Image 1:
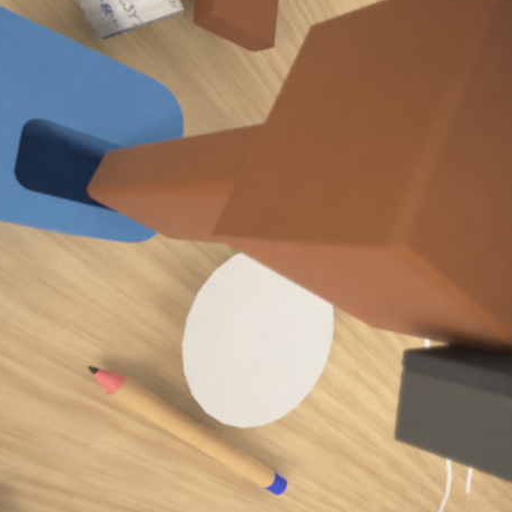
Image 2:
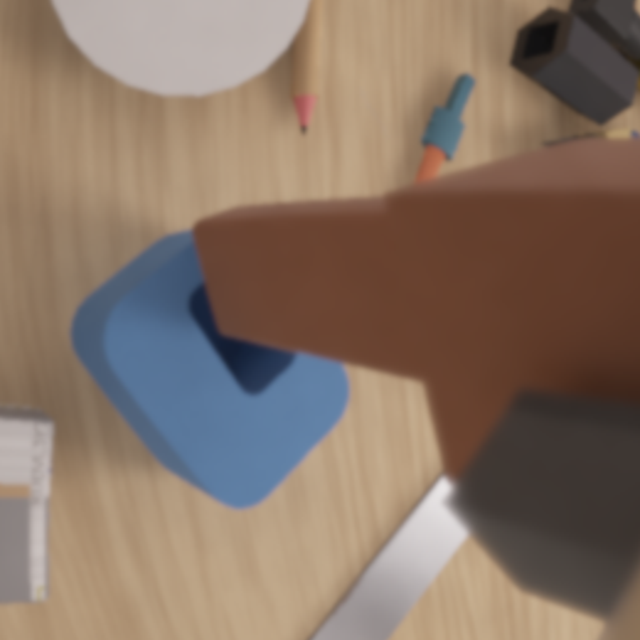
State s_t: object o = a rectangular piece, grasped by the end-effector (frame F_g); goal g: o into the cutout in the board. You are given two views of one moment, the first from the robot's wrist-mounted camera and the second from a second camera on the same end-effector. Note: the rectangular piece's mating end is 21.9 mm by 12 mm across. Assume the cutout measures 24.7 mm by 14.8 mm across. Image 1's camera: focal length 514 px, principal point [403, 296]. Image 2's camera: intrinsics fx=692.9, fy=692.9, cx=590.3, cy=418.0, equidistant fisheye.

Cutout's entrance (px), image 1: [85, 169]
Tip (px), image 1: [144, 196]
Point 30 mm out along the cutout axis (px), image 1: [156, 166]
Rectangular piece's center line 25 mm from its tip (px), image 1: [198, 195]
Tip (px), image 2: [232, 270]
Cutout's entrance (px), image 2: [244, 329]
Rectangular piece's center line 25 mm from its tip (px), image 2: [304, 275]
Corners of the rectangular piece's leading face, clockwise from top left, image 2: [189, 222], [246, 202], [274, 314], [221, 338]
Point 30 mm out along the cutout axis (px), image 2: [325, 336]
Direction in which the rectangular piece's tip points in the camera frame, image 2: [-0.83, -0.20, 0.53]
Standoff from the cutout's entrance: 0.0040 m
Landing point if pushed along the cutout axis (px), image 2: [224, 270]
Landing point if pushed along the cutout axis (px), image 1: [136, 196]

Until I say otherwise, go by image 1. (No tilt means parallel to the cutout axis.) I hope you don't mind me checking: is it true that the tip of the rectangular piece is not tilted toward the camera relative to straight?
Yes

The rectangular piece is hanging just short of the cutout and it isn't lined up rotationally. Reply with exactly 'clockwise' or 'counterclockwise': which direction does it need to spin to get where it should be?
counterclockwise

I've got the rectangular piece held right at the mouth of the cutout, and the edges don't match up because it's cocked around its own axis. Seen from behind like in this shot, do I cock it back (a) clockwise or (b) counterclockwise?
b

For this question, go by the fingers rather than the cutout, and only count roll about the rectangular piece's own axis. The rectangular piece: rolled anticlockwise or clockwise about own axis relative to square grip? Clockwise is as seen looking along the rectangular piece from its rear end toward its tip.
Clockwise

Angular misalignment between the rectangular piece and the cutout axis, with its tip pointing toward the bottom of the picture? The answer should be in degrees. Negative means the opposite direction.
1

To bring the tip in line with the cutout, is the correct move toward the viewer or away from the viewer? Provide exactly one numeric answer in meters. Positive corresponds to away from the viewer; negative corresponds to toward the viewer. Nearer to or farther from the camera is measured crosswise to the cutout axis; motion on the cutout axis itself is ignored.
-0.0102

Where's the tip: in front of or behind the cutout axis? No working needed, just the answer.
Behind

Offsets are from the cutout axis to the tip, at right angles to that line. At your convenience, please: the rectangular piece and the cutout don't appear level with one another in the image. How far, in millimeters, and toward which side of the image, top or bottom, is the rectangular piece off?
Toward the bottom, 6.0 mm

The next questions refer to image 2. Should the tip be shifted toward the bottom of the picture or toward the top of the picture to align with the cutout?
Down

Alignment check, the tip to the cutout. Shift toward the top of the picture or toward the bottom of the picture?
Down
